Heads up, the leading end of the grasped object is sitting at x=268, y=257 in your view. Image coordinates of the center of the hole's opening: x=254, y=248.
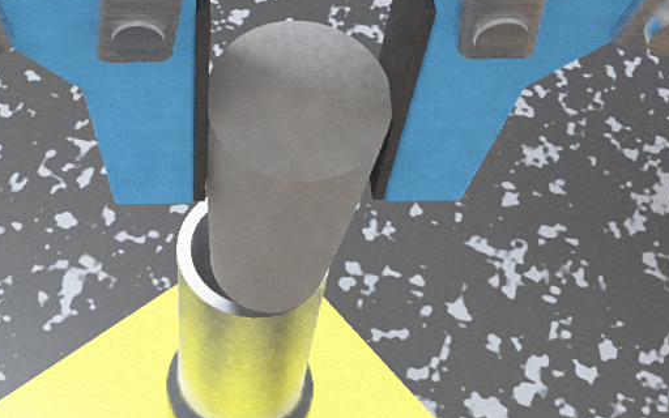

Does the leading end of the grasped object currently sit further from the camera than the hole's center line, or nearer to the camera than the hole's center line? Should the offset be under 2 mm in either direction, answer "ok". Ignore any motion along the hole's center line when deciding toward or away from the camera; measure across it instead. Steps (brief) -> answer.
Lower end at x=268, y=257, hole at x=254, y=248
Gap along the axis ≈ 8.4 mm
Pushed straight in, it lands at x=265, y=287
Its miss has a component of 36.7 px nearer to the camera
Scale that way ≈ 6.06 px/mm
Offset = 36.7 / 6.06 = 6.1 mm
Final answer: nearer
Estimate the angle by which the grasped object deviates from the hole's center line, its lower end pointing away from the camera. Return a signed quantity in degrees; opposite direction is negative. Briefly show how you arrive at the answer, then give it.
If it were straight, the grasped object would be seen about 30° from end-on
It's seen about 23° from end-on
Its tail end leans 30 - 23 = 7° nearer to the camera, so its lower end points further from the camera
Final answer: +7
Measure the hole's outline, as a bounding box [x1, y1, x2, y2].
[190, 195, 317, 305]
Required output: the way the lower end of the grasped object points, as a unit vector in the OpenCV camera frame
[-0.01, 0.44, 0.90]
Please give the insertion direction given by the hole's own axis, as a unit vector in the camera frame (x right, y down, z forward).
[-0.01, 0.55, 0.83]
